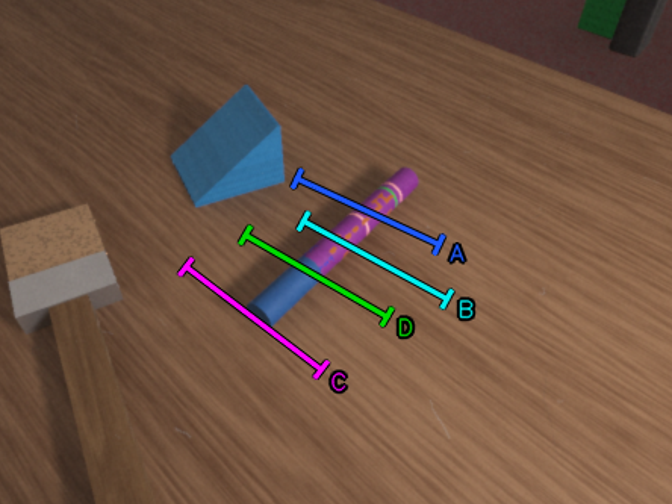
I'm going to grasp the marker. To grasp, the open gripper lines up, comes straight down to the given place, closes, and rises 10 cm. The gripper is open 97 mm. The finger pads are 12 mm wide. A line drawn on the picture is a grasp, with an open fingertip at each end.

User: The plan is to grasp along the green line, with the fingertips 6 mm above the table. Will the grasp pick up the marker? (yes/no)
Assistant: yes
